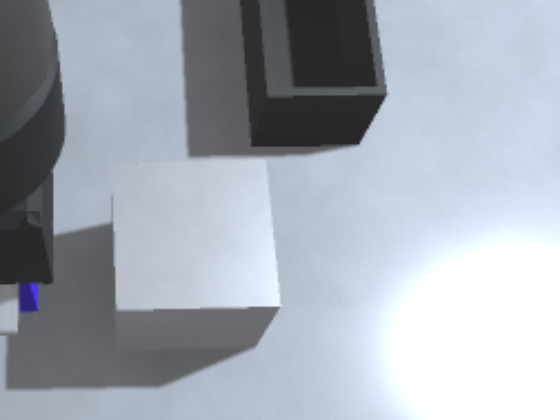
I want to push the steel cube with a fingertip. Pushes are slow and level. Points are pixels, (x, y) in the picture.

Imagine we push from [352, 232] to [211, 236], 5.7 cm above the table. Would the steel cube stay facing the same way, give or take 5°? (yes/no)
yes
